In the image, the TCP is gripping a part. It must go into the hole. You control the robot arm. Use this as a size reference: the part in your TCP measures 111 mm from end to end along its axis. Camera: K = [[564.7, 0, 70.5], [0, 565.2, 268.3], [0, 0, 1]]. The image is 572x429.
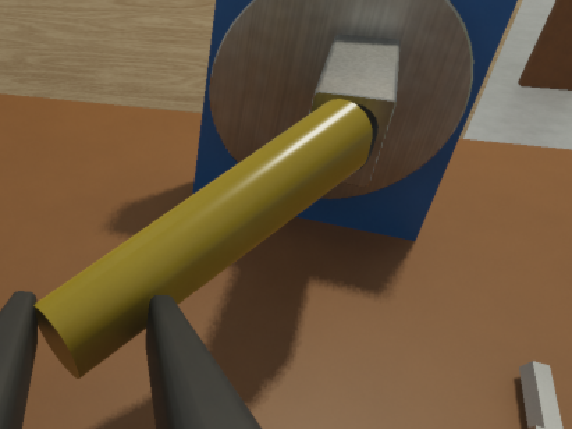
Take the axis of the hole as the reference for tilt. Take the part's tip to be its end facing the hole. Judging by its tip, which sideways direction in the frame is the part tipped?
Right

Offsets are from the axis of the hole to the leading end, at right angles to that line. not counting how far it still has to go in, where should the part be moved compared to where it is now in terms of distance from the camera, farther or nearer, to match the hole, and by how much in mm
farther, 4.7 mm

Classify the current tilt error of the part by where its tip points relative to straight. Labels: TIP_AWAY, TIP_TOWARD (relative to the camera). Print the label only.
TIP_TOWARD

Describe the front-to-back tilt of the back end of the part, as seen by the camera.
Leaning away from the camera

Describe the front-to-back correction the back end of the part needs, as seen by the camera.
Leaning toward the camera
